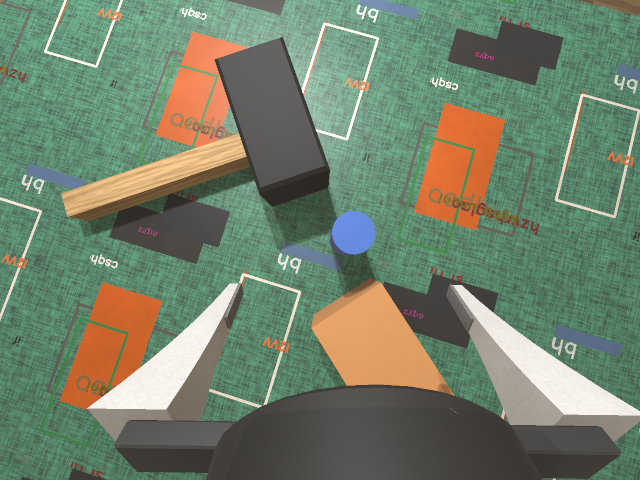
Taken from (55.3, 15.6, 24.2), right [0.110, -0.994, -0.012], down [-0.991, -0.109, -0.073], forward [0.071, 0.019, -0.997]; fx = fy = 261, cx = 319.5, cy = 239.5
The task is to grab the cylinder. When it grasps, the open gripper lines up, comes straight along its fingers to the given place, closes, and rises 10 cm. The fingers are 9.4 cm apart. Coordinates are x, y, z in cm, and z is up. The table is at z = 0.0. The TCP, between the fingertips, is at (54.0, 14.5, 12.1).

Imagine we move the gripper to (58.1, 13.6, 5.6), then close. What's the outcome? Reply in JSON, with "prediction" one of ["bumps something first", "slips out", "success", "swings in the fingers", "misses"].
{"prediction": "success"}

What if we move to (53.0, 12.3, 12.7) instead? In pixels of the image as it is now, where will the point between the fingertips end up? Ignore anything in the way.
(392, 320)

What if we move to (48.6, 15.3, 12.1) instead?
(313, 408)

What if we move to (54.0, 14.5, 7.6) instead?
(338, 280)

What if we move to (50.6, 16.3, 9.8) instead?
(300, 342)
